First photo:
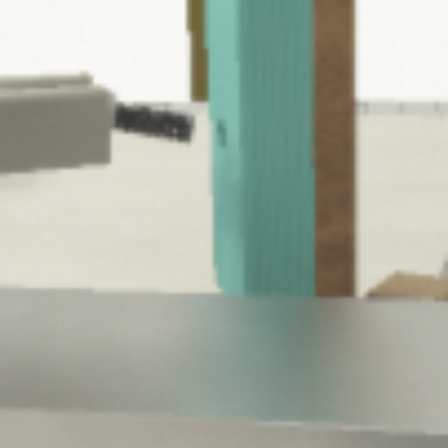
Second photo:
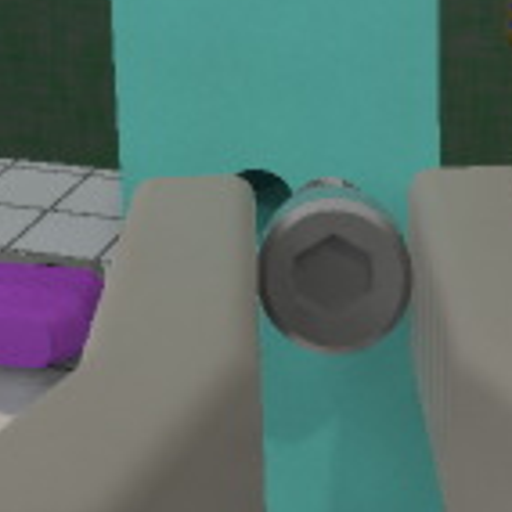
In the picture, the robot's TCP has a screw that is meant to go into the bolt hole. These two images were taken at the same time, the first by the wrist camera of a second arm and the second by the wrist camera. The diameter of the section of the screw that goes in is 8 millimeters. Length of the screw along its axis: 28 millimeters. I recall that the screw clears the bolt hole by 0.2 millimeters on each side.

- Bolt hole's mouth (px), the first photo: [221, 133]
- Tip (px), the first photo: [191, 129]
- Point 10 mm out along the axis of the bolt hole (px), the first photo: [183, 135]
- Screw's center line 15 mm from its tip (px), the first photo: [132, 119]
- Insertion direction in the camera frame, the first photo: [0.97, -0.08, 0.21]
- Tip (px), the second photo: [329, 216]
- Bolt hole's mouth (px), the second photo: [255, 207]
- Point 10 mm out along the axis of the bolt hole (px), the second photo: [256, 249]
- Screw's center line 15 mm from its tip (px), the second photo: [332, 247]
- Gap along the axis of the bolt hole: 0.0095 m
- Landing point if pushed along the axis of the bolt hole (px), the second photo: [324, 178]
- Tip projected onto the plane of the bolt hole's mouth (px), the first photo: [228, 126]
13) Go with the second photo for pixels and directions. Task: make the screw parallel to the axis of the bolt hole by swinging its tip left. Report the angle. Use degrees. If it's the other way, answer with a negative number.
+1
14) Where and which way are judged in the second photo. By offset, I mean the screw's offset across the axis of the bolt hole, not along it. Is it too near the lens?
Yes
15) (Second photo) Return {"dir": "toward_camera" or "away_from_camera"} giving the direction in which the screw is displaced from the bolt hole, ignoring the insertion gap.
{"dir": "toward_camera"}
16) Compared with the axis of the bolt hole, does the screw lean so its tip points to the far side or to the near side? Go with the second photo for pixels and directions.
Far side
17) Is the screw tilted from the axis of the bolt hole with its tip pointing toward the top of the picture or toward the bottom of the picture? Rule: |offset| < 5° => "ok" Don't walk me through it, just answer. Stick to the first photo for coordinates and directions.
Down
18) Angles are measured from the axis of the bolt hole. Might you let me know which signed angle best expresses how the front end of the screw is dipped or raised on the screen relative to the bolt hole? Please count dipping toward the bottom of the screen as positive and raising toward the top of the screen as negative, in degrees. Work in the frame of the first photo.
+14°
